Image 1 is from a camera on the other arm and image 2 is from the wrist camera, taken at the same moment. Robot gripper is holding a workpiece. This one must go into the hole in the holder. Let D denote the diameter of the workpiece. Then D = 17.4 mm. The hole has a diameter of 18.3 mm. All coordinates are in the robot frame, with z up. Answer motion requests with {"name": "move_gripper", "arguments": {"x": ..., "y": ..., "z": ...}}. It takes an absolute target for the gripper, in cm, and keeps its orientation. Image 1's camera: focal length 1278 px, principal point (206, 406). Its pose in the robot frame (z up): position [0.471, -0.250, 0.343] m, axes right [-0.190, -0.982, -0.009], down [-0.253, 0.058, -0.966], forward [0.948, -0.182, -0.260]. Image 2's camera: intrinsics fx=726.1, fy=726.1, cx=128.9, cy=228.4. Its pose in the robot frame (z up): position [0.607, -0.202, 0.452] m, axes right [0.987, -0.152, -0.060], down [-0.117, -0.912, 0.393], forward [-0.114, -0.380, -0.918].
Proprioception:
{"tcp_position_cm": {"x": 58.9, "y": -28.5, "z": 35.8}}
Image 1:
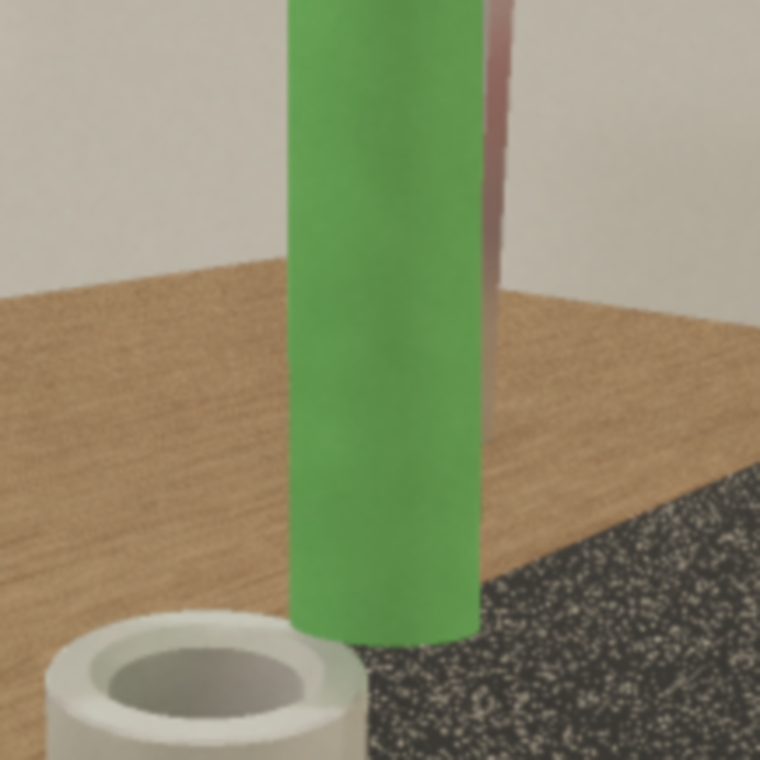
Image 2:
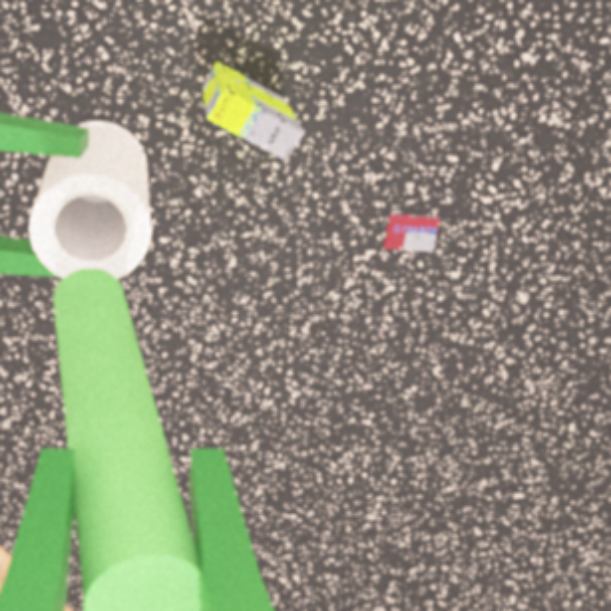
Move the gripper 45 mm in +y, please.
{"name": "move_gripper", "arguments": {"x": 58.9, "y": -24.0, "z": 35.8}}

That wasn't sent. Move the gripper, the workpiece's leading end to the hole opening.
{"name": "move_gripper", "arguments": {"x": 59.2, "y": -26.9, "z": 35.4}}
